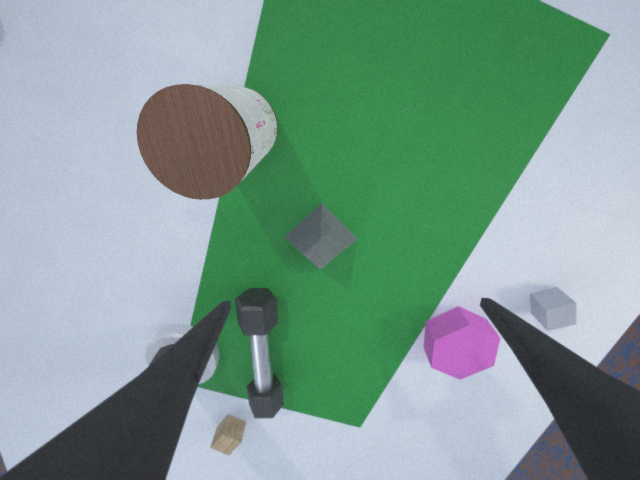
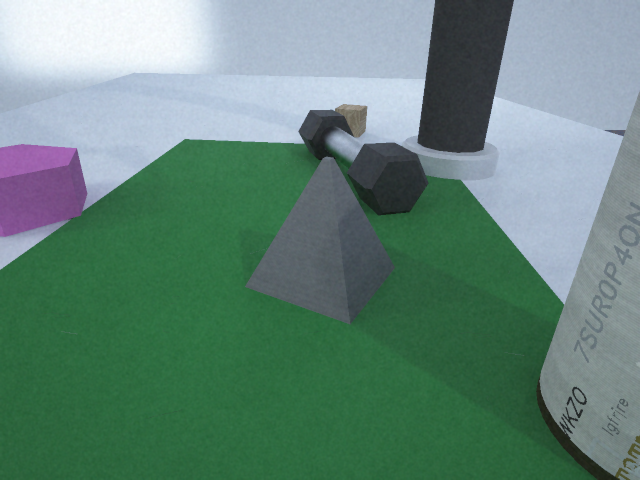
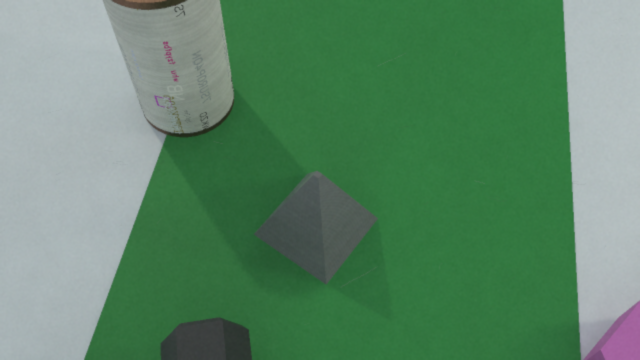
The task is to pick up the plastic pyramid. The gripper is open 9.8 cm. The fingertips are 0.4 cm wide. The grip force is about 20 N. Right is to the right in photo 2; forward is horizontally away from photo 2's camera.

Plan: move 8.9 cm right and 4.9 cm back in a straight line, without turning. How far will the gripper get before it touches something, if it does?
All the way
